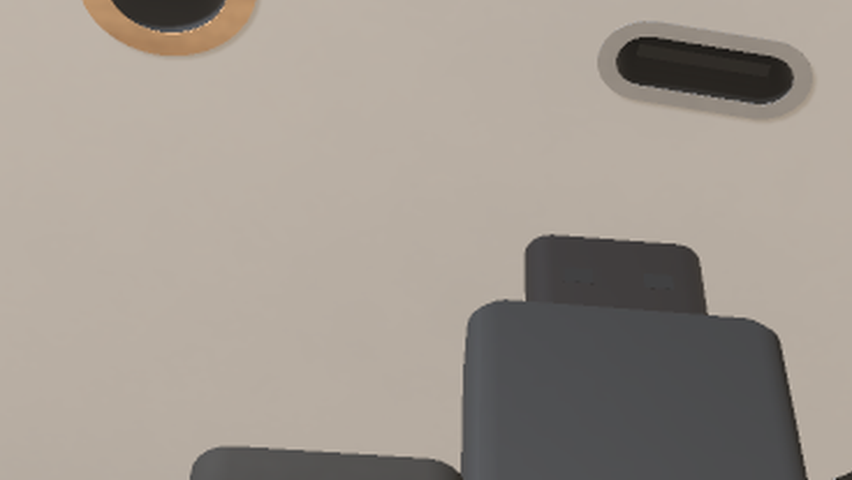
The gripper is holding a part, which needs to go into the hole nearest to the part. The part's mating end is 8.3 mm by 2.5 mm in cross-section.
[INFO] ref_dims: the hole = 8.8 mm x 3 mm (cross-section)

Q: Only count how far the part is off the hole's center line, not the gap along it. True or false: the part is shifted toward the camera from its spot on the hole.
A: False

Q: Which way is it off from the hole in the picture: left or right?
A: Left

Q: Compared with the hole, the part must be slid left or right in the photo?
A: Right

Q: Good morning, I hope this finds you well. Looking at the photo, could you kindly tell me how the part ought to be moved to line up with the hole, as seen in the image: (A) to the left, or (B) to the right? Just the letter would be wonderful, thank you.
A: B

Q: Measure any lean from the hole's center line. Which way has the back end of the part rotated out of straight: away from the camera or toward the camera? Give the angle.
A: Toward the camera, 7°

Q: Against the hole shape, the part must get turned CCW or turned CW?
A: CW

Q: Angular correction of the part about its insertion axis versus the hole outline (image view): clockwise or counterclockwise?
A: clockwise

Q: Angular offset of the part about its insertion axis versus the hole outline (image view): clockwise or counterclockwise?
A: counterclockwise
